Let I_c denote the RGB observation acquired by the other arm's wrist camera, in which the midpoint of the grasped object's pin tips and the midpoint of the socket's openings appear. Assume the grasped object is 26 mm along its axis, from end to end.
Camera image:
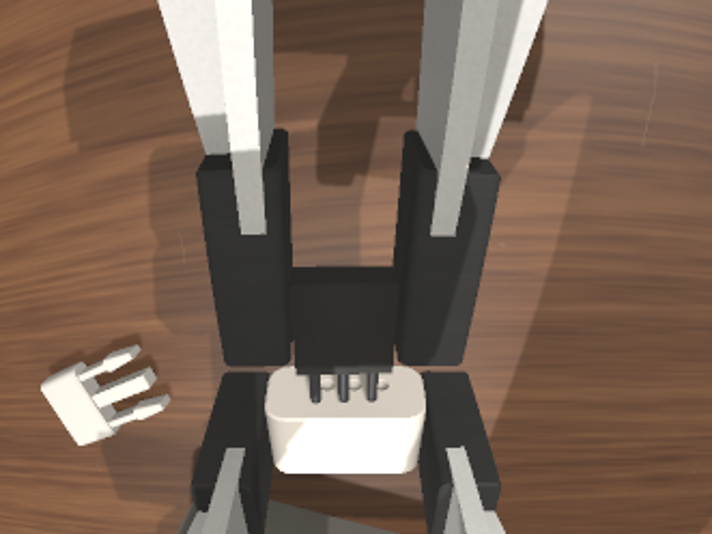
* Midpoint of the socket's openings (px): (354, 384)

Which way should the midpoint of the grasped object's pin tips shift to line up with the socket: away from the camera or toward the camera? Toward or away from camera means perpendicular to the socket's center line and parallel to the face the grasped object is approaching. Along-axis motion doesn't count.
Away

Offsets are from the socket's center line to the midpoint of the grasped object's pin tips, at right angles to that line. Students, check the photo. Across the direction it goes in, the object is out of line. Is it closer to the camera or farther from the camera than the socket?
Closer
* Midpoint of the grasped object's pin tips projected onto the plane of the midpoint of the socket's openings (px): (343, 401)

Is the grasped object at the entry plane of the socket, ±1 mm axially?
Yes

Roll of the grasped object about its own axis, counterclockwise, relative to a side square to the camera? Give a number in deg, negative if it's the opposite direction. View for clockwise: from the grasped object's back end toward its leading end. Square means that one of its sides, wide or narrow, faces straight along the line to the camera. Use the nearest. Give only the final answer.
2

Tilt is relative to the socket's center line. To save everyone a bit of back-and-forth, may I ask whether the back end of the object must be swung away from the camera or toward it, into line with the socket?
Toward
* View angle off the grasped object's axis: 48°
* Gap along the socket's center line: 0.5 mm
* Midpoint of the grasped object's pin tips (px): (343, 399)
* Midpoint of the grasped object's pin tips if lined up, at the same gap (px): (354, 382)
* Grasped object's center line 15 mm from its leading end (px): (343, 331)
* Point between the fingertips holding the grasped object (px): (342, 331)

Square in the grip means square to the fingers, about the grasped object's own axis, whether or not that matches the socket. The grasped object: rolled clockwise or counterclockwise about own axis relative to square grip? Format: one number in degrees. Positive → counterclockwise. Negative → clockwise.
0
